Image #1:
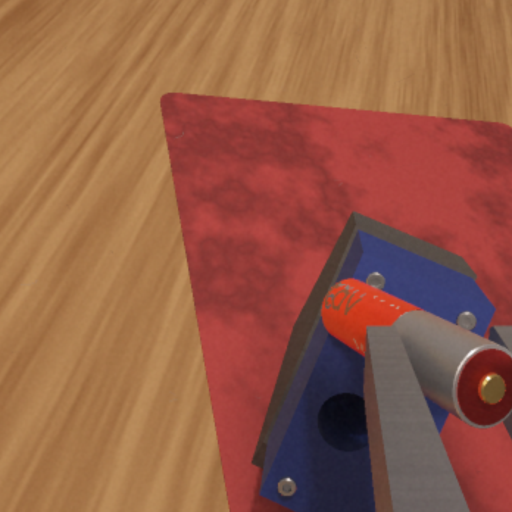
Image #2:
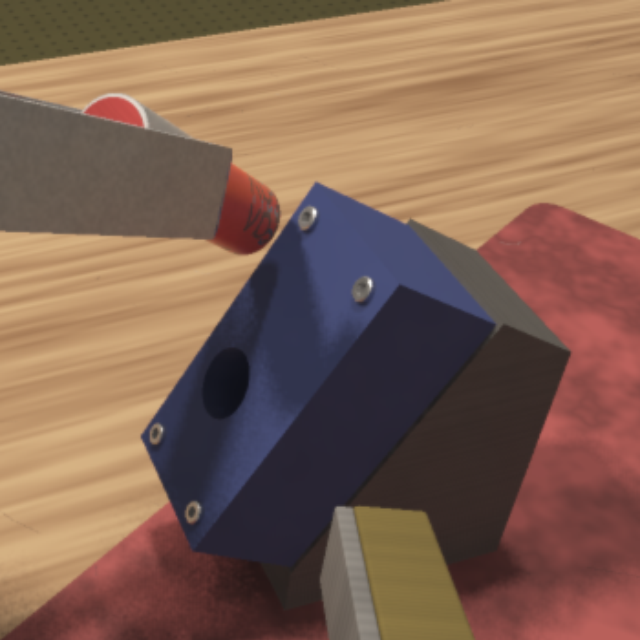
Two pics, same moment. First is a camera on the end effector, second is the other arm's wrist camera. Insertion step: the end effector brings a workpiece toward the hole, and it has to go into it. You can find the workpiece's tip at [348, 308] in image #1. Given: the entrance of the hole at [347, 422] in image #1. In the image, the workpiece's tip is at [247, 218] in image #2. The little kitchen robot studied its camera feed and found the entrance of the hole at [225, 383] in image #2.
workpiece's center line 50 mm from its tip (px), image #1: [489, 387]
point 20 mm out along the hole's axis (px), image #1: [350, 465]
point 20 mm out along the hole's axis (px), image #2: [145, 360]
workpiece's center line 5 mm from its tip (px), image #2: [235, 212]
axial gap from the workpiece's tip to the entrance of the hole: 9.2 mm
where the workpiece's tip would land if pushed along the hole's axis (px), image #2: [282, 233]
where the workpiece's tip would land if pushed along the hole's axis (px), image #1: [346, 297]
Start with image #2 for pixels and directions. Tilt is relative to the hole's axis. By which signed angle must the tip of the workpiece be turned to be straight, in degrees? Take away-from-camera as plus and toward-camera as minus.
-26°
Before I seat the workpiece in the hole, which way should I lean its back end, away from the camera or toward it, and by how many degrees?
Away from the camera, by 26 degrees.
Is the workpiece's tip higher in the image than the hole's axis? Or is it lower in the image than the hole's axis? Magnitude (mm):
higher, 31.8 mm
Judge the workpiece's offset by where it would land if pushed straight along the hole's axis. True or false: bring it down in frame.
True
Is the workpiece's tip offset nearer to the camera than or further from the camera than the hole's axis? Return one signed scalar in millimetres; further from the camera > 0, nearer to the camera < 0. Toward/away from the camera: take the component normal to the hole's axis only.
-1.4
